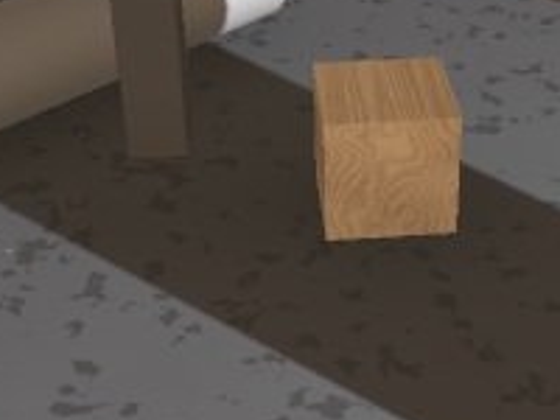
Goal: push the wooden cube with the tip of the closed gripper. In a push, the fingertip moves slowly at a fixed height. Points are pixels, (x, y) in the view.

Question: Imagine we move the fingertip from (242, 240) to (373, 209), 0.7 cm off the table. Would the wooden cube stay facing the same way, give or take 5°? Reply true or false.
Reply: false
